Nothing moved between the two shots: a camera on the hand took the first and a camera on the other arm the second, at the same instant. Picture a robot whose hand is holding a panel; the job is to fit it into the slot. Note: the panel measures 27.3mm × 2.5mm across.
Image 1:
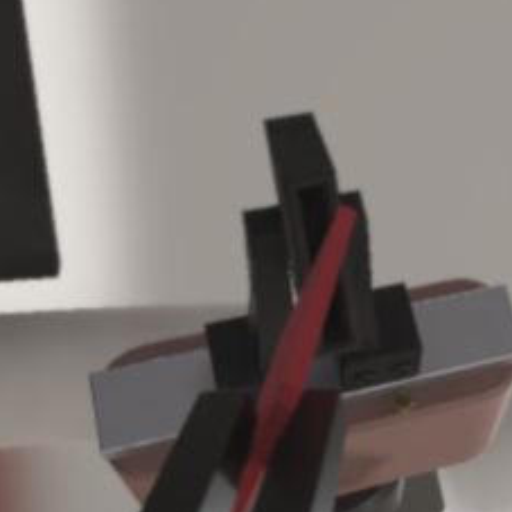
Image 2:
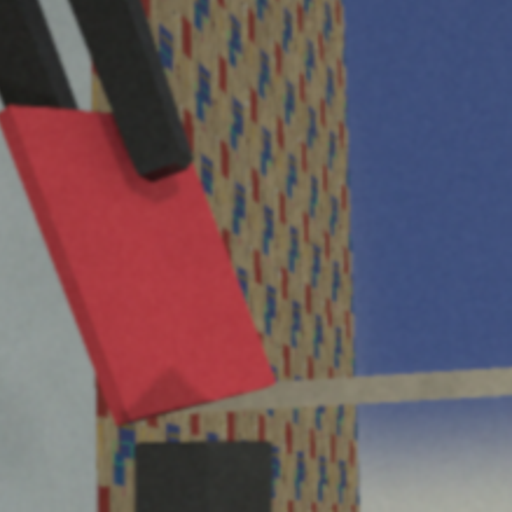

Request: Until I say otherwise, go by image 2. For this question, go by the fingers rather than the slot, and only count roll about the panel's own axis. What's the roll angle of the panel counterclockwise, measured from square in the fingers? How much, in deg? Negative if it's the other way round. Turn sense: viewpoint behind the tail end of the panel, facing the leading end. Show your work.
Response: Across its leading end, its midline runs from (195, 406) to (209, 400)
Square in the fingers, that would run from (193, 407) to (211, 400)
So it's rolled about 27° clockwise
Answer: -27
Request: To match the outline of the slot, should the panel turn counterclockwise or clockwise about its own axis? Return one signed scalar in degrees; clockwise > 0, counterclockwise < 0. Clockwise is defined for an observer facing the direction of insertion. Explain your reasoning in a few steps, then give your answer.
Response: Across its leading end, its midline runs from (195, 406) to (209, 400)
Matched to the slot, that would run from (193, 407) to (211, 400)
So it's rolled about 27° clockwise
Answer: -27
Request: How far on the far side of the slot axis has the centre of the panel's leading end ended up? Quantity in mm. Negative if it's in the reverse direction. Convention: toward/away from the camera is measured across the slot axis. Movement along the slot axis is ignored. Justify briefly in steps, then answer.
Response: Image 2: leading end at (202, 403), slot at (211, 441)
Image 1: leading end at (317, 276), slot at (324, 270)
Let g be the gap along the axis, d the offset away from image 2's camera, and s the offset to the right in image 2
s ≈ -1.0 mm
In image 2 it looks 4.7 mm out along the axis: 1.0 g = 4.7
In image 1 it looks 0.6 mm out along the axis: 0.53 g - 0.84 d - 0.12 s = 0.6
Solving: g = 4.7 mm, d = 2.4 mm
Answer: +2.4
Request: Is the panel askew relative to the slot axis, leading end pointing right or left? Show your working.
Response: Leading end at (202, 403)
30 mm back along its center line: (115, 176)
If it were straight, that would be at (202, 163)
The difference has a component of 87.2 px left
At about 8.44 px/mm, that's 87.2 / 8.44 = 10.3 mm
Its tail end leans asin(10.3 / 30) = 20° that way, so its leading end points right
Answer: Right
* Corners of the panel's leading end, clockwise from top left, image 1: (340, 204), (357, 210), (295, 343), (280, 338)
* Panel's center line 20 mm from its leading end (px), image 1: (288, 364)
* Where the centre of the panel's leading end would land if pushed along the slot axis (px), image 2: (202, 441)
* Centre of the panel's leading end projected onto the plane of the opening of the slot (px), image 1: (312, 261)
